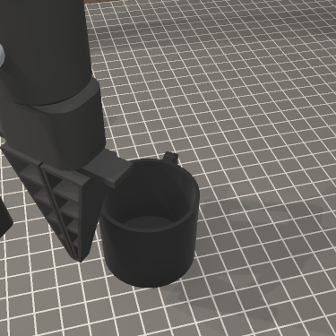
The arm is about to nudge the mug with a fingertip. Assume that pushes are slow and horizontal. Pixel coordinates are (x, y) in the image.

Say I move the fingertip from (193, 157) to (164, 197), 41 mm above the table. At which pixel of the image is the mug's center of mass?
(150, 223)

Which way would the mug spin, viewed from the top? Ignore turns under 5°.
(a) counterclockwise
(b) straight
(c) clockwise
b
